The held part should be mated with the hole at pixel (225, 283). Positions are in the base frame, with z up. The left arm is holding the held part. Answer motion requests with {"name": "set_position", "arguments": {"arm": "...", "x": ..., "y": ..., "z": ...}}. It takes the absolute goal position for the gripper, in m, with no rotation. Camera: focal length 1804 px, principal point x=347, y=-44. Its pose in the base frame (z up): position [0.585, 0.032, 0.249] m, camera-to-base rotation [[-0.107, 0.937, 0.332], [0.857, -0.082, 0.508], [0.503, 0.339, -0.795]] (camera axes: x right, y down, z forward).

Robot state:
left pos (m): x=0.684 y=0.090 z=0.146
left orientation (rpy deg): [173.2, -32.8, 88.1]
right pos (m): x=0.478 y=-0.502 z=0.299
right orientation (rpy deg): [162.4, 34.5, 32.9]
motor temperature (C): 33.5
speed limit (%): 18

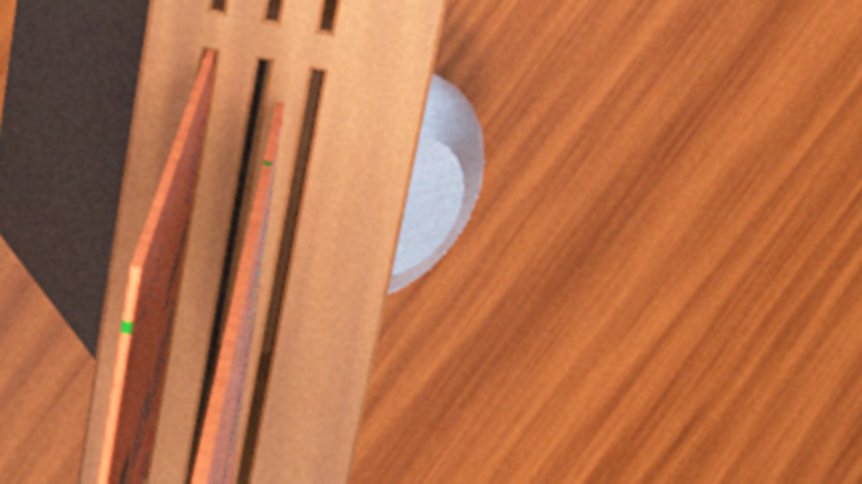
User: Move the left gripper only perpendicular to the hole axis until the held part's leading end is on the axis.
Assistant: {"name": "set_position", "arguments": {"arm": "left", "x": 0.680, "y": 0.087, "z": 0.144}}
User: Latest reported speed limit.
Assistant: 18%
